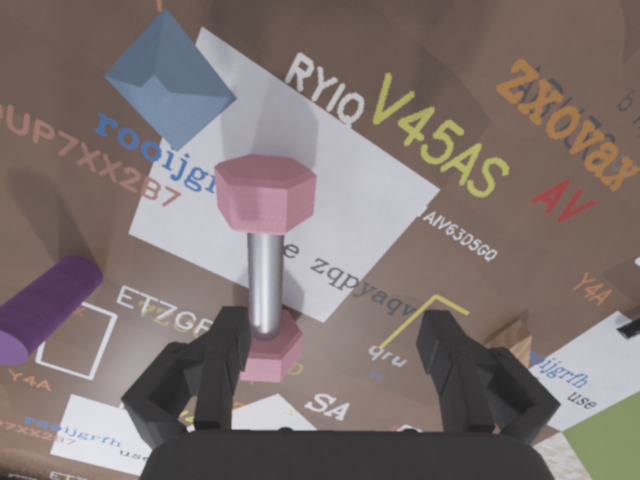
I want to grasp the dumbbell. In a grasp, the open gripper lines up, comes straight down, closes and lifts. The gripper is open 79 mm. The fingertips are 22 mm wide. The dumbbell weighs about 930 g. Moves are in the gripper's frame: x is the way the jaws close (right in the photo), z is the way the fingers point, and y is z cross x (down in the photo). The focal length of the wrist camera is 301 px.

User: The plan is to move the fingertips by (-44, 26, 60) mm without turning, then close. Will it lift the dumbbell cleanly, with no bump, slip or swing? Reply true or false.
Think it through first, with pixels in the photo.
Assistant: Open fingertips: (205, 284) and (322, 287)
Their height above the table: 35 mm
Way in: clear.
The fingers overlap it by 2 mm from their tips.
They meet a corner or a slope.
That's too steep for friction to hold.
Answer: false
